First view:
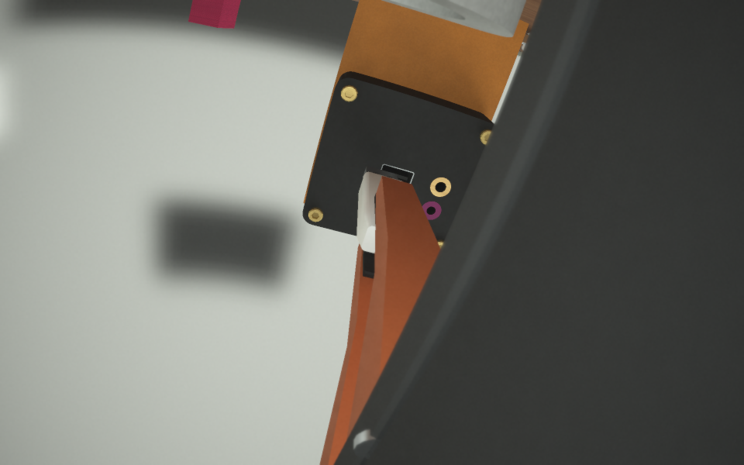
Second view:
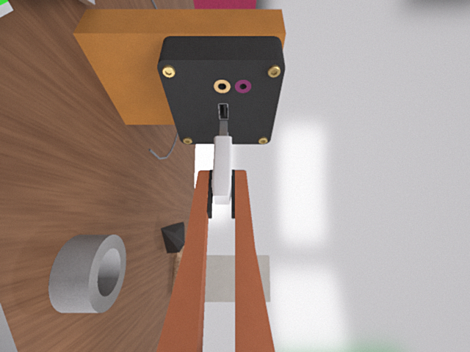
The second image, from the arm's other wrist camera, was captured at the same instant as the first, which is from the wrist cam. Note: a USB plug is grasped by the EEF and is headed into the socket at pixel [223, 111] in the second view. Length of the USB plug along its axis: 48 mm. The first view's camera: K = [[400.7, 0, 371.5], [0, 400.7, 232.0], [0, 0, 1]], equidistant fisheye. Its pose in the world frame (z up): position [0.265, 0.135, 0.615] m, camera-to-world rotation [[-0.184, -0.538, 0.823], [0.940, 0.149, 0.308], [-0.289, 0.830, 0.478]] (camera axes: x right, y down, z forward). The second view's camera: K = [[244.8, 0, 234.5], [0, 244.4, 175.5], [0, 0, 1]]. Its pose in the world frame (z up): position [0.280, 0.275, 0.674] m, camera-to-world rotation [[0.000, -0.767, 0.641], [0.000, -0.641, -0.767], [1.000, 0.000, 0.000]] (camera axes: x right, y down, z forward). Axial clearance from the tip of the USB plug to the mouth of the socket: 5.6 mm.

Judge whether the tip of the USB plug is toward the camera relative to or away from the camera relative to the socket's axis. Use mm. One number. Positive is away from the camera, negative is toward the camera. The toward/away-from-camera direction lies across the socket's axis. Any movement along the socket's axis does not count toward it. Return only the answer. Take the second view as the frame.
6.9
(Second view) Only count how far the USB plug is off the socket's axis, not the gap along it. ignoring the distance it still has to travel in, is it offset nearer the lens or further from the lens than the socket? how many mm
further from the lens, 6.9 mm
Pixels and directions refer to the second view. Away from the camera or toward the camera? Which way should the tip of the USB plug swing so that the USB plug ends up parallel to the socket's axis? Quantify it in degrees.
0.0°
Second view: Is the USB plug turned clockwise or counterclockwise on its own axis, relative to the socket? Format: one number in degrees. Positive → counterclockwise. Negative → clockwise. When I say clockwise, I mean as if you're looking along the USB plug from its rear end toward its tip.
0.0
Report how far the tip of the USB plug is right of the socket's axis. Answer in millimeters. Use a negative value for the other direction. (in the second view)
0.5
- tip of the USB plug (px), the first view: (380, 175)
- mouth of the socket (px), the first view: (396, 174)
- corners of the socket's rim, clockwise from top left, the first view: (383, 164), (413, 173), (409, 184), (379, 175)
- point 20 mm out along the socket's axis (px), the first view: (400, 196)
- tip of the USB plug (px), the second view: (223, 127)
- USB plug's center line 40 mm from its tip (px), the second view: (222, 186)
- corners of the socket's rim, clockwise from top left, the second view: (218, 104), (227, 104), (227, 119), (220, 119)
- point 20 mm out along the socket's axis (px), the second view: (222, 139)
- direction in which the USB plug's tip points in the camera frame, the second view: [0.00, -0.87, 0.49]
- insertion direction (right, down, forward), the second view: [0.00, -0.87, 0.49]
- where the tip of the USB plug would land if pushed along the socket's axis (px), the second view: (224, 120)
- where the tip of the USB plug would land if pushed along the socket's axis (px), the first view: (379, 169)
